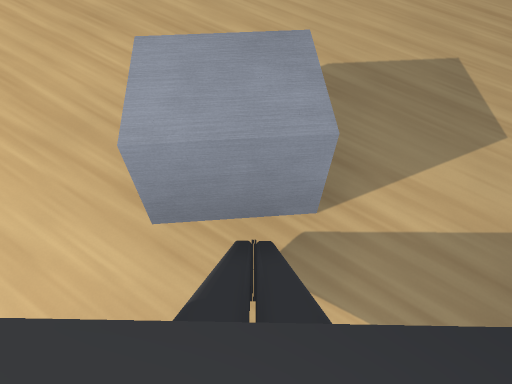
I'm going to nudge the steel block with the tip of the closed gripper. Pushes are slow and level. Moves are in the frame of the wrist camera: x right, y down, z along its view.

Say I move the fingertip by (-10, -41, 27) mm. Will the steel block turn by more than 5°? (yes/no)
no
